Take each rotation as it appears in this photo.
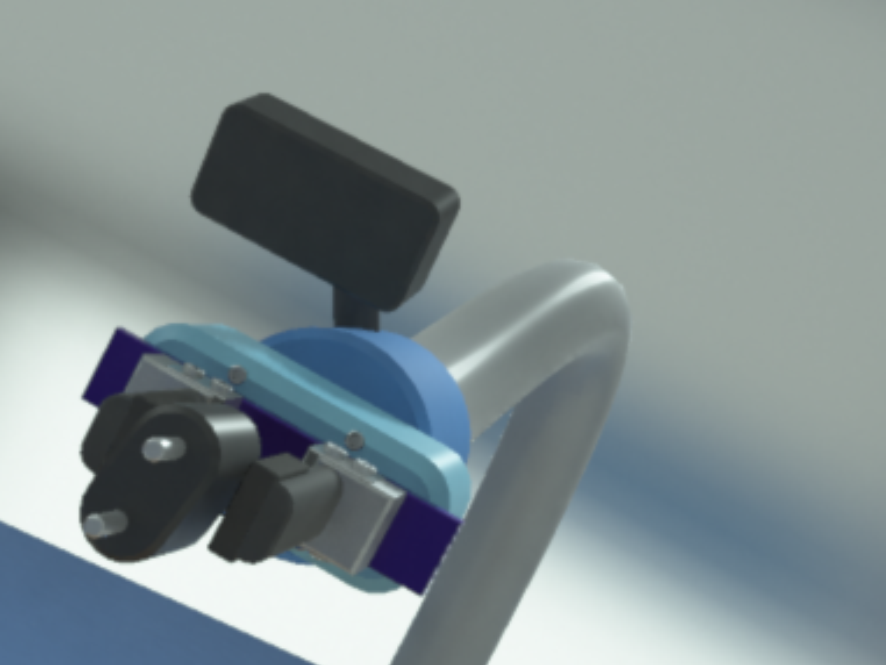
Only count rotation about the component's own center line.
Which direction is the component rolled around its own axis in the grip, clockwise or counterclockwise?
clockwise
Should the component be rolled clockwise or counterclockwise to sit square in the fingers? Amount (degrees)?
counterclockwise, 10 deg
